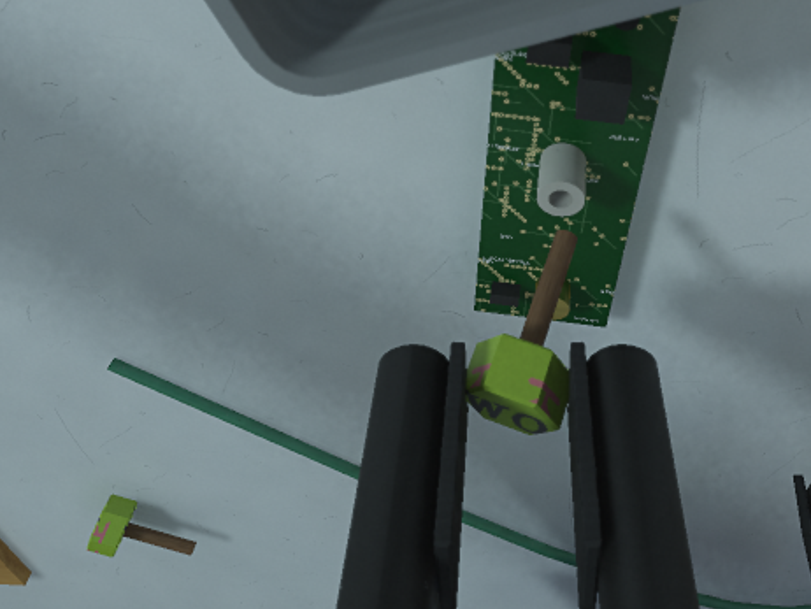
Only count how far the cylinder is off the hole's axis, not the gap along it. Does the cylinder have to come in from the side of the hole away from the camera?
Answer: Yes

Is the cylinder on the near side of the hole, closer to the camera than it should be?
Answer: No

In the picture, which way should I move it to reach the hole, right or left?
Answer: left

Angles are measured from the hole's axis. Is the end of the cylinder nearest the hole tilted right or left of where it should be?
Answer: right

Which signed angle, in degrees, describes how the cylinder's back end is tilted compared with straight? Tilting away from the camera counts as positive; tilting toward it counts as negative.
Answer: +13°
